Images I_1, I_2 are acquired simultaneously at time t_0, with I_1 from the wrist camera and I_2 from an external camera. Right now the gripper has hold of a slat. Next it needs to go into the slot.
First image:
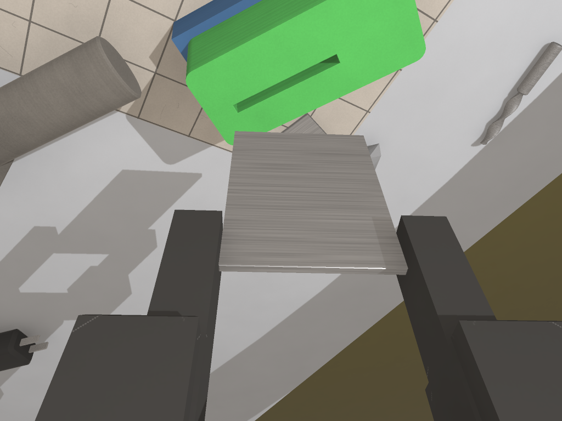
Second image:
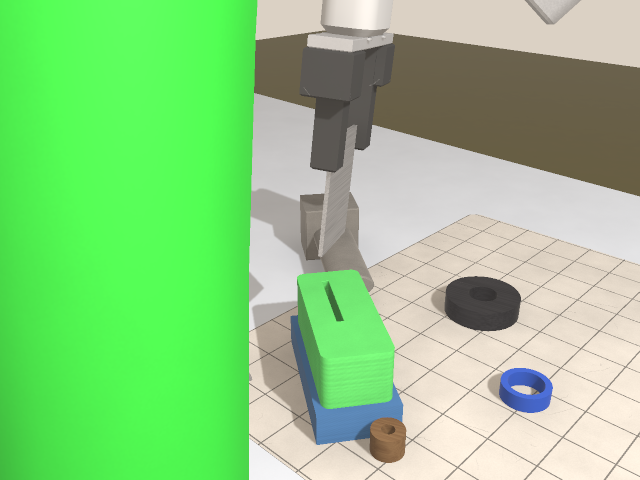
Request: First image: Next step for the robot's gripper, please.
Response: Swing the slat's rear end 5° right and 6° farther from the camera, pivoting on its leading end. Twist it 28° counterclockwise, as seen from its rear end. Then guide it straight in.
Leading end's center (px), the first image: (299, 135)
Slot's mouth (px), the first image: (285, 84)
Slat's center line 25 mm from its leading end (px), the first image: (303, 172)
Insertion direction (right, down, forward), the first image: [-0.12, -0.68, 0.72]
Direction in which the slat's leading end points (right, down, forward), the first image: [-0.02, -0.63, 0.78]
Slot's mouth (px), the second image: (332, 300)
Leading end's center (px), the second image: (332, 243)
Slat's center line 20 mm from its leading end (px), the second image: (335, 212)
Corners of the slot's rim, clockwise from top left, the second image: (321, 281), (328, 280), (343, 320), (336, 321)
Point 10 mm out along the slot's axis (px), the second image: (332, 286)
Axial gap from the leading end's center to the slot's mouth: 40.3 mm
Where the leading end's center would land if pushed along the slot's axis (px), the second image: (332, 300)
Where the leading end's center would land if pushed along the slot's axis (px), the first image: (285, 85)
